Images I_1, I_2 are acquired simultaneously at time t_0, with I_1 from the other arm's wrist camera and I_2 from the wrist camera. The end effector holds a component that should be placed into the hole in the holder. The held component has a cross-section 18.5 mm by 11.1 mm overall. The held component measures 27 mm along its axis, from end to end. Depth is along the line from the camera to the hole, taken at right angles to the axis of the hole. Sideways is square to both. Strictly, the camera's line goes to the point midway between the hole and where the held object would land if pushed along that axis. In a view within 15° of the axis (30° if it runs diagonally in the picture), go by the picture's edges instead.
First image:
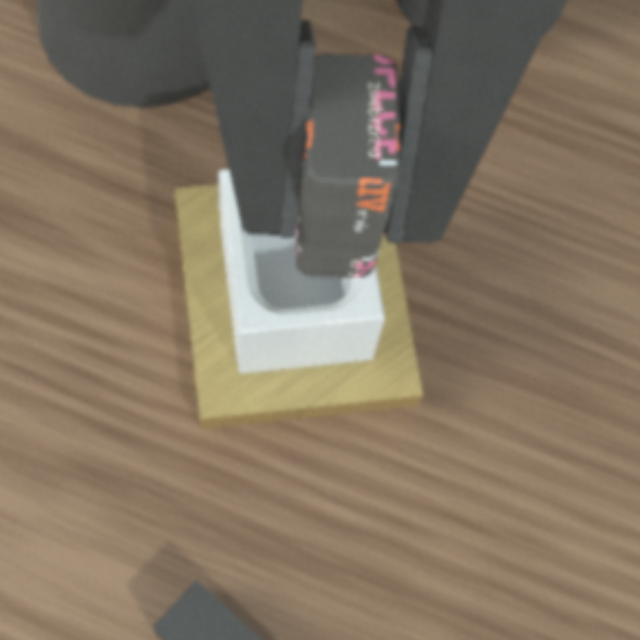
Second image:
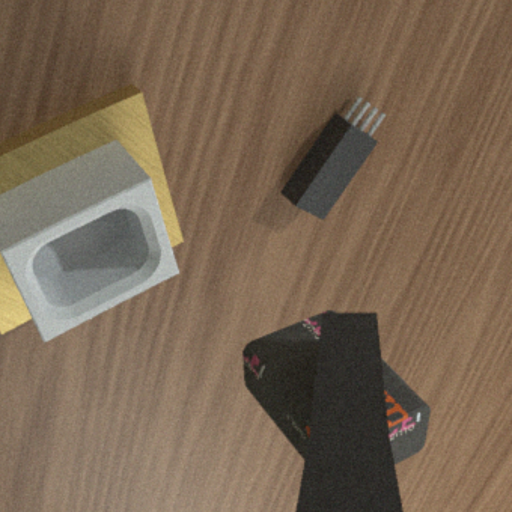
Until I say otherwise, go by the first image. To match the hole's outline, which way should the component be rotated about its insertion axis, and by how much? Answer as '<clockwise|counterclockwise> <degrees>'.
counterclockwise 9

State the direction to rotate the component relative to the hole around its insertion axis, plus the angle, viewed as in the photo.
counterclockwise, 9°

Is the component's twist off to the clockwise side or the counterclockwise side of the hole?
clockwise

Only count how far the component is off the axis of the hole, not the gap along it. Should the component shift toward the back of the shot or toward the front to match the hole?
Toward the back

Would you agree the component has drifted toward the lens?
Yes

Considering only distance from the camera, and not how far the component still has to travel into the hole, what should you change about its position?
Move it farther from the camera

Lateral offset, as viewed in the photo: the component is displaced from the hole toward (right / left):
Right
